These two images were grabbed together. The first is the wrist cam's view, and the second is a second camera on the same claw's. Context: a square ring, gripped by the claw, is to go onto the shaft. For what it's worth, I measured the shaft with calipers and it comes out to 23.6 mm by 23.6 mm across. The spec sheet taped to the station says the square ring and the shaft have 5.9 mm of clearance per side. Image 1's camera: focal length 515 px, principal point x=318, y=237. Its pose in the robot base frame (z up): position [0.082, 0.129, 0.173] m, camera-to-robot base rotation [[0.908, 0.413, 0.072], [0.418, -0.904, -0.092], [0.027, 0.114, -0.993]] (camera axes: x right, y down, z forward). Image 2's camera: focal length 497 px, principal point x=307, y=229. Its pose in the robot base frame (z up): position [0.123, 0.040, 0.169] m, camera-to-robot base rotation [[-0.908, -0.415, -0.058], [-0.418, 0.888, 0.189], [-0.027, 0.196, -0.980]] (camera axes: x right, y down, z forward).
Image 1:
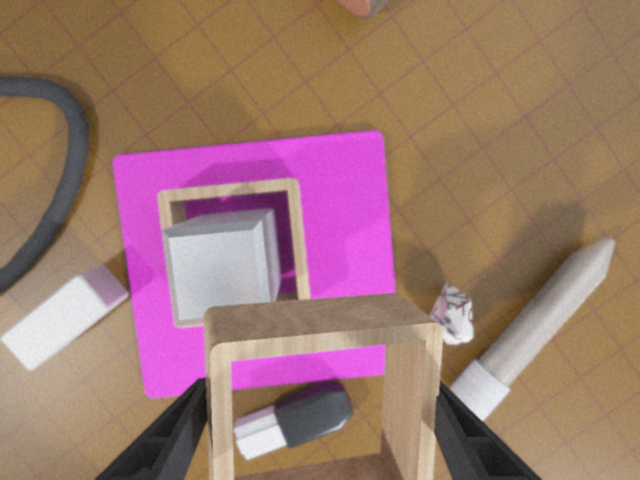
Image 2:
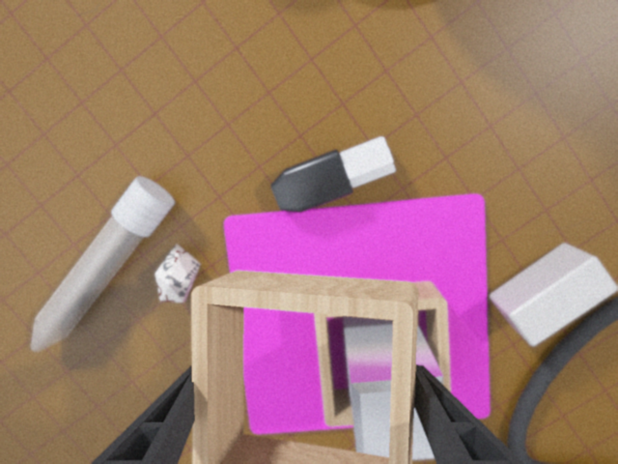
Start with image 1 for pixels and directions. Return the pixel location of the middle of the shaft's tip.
x=216, y=275

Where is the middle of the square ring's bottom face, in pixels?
x=306, y=391

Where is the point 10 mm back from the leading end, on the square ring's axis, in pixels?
x=319, y=416

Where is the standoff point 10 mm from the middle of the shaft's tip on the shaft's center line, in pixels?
x=208, y=283

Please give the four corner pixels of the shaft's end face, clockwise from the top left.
x=169, y=238, x=253, y=229, x=262, y=311, x=179, y=319

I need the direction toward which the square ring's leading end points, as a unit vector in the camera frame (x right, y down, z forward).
[-0.27, -0.21, 0.94]

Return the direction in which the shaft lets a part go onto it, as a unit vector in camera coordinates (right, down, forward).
[-0.03, -0.11, 0.99]

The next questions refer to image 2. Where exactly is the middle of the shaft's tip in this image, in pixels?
x=400, y=425

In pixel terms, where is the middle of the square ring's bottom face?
x=318, y=369

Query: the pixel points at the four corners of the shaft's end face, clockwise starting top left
x=359, y=393, x=437, y=388, x=441, y=457, x=365, y=462

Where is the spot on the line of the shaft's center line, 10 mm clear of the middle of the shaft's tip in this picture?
x=407, y=450

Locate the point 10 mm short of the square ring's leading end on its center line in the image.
x=306, y=387

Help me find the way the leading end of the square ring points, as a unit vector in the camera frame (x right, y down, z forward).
[0.27, -0.09, 0.96]

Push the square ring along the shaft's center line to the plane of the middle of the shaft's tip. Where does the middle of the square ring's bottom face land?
x=318, y=342

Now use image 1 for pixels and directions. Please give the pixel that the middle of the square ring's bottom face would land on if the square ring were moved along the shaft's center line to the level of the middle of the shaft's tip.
x=306, y=367

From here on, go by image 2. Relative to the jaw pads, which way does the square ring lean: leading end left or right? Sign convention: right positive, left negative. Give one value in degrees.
16

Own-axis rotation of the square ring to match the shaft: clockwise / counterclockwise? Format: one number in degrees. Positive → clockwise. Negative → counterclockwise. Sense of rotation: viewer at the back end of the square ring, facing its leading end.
-5

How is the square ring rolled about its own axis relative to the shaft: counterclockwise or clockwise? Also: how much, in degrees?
5 degrees clockwise

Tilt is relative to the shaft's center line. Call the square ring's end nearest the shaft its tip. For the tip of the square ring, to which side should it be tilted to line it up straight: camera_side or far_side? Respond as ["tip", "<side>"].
["tip", "camera_side"]

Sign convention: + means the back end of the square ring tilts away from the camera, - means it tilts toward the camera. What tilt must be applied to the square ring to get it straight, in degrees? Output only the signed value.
+8

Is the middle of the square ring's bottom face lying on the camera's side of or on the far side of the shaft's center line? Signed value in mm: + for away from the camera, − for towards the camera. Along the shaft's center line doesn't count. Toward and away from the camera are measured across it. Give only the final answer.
-25.8

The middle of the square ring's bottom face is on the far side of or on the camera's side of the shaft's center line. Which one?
Camera's side

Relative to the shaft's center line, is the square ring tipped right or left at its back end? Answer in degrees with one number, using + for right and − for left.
-13

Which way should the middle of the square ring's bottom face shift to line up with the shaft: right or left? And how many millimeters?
17.3 mm right

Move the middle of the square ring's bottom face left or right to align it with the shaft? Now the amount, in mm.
17.3 mm right
